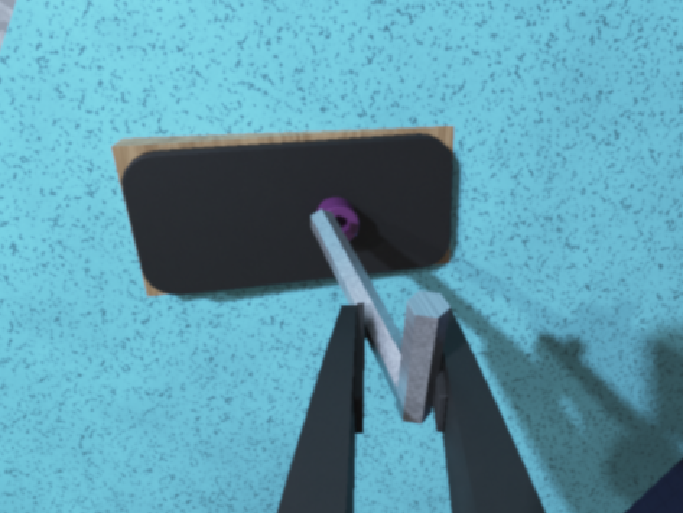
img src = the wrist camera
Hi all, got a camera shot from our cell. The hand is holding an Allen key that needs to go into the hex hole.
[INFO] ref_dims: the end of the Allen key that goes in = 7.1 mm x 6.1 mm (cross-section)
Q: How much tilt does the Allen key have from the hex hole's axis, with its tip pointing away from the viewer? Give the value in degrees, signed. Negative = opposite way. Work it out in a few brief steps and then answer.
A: If it were straight, the Allen key would be seen about 21° from end-on
It's seen about 35° from end-on
Its tail end leans 35 - 21 = 14° away from the viewer, so its tip points toward the viewer
Answer: -14
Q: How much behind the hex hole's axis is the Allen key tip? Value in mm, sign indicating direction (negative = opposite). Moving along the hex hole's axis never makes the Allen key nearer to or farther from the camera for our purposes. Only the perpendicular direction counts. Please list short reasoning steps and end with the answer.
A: Tip at [321, 218], hex hole at [339, 226]
Gap along the axis ≈ 9.9 mm
Pushed straight in, it lands at [318, 207]
Its miss has a component of 23.9 px toward the viewer
Scale that way ≈ 3.1 px/mm
Offset = 23.9 / 3.1 = 7.7 mm
Answer: -7.7
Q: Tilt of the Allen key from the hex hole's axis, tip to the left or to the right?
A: Left
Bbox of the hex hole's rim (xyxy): [328, 215, 349, 236]
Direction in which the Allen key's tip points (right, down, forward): [-0.36, -0.56, 0.75]
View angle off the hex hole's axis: 22 deg
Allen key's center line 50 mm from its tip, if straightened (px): [345, 306]
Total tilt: 15 deg
